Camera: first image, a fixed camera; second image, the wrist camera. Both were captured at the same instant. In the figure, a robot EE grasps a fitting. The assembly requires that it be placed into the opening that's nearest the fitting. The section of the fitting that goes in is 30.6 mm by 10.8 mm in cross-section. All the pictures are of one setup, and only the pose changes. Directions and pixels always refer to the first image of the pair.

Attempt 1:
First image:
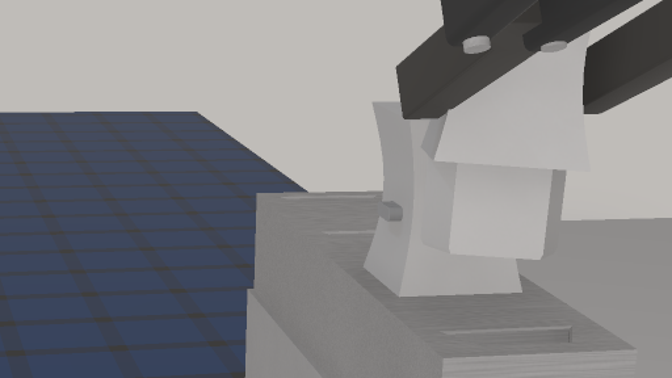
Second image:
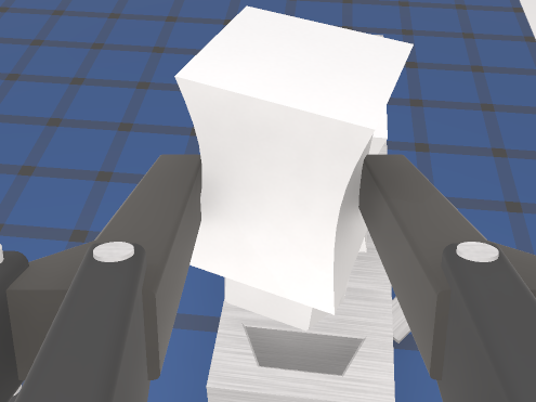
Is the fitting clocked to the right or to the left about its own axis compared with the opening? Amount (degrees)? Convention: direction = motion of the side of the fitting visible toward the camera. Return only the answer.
left, 14°
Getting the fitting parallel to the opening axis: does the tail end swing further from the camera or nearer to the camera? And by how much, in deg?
nearer, 4°
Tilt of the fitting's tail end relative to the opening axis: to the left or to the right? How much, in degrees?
right, 1°
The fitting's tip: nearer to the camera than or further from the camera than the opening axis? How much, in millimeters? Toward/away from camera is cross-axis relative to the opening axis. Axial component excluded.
nearer, 2.8 mm

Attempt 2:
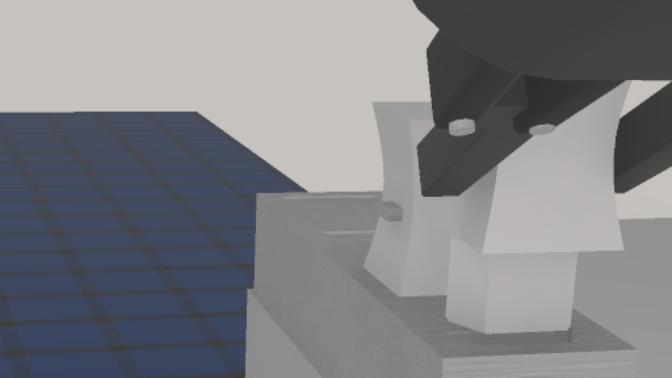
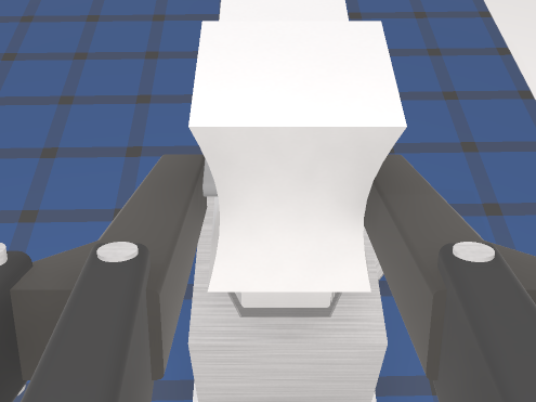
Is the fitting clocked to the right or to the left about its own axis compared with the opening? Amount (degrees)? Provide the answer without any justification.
0°
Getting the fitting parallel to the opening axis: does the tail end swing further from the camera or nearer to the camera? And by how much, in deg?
0°
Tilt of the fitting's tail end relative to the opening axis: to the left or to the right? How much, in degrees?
0°
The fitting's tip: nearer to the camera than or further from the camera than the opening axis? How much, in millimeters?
0.0 mm

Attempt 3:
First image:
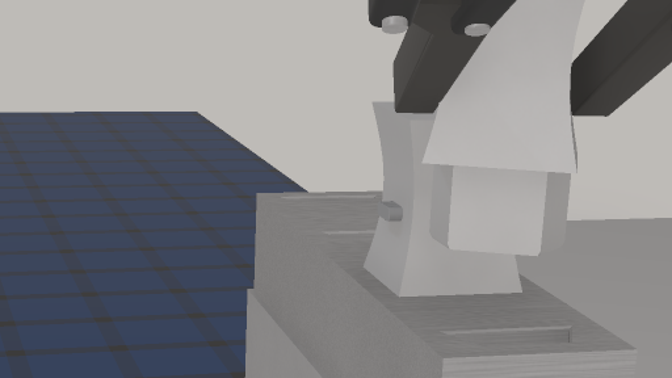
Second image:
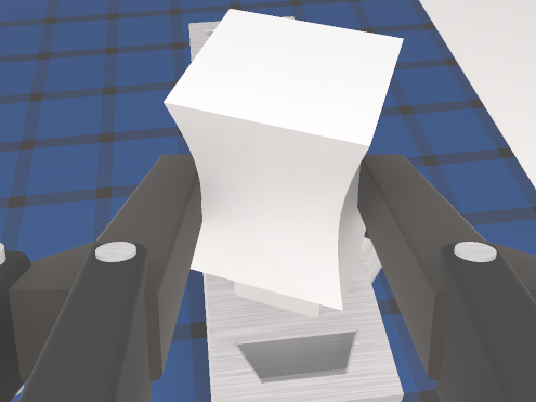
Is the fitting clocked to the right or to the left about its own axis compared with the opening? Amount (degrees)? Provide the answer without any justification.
left, 25°
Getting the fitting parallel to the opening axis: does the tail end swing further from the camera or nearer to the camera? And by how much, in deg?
0°
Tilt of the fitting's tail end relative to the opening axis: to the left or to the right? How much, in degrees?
0°
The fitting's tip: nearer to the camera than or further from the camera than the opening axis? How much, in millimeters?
further, 5.6 mm

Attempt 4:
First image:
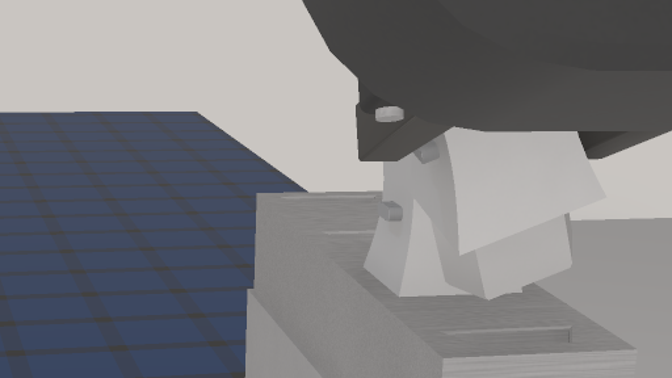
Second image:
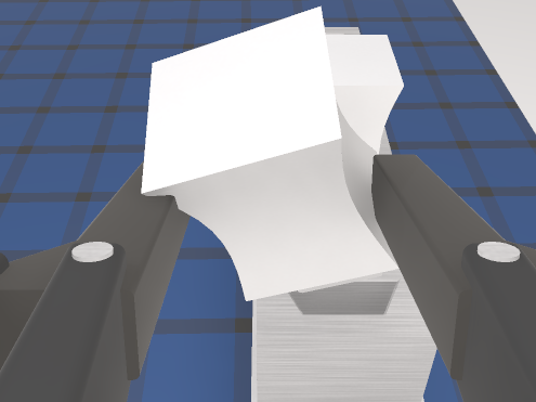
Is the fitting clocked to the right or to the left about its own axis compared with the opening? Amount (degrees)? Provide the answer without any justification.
0°
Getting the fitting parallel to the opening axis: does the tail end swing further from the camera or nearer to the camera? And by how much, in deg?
further, 23°
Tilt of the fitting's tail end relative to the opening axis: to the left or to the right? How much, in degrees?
left, 13°
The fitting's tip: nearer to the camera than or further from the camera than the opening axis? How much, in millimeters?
nearer, 4.4 mm
